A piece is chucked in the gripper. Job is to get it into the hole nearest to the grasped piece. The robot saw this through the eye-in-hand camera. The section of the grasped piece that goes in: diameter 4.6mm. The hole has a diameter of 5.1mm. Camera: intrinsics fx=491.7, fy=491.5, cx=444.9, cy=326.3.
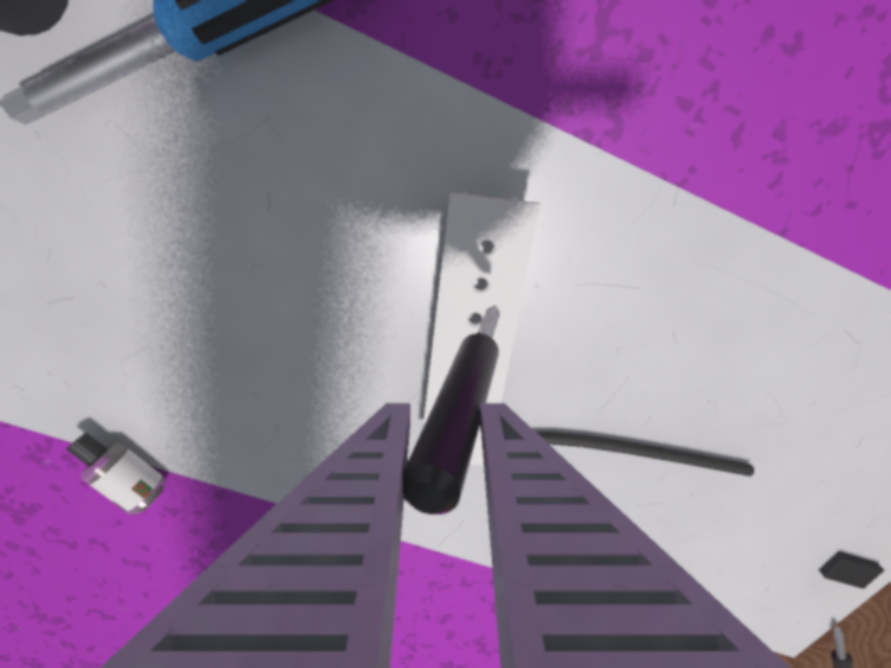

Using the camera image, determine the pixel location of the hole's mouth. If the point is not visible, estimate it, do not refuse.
(481, 284)

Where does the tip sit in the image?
(495, 305)

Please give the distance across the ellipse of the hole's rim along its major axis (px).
14 px

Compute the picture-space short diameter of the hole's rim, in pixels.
13 px

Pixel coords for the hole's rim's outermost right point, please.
(488, 283)

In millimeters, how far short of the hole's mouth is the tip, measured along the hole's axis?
17 mm

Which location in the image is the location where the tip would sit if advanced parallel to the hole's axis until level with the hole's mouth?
(491, 286)

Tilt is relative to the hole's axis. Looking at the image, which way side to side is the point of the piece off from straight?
Right

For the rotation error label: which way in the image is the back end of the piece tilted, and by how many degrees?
Left, 11°

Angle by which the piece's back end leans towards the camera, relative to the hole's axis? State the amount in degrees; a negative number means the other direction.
6

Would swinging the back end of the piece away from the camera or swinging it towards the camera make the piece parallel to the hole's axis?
Away

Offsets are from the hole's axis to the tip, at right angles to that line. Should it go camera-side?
Yes.

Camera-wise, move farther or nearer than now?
Nearer
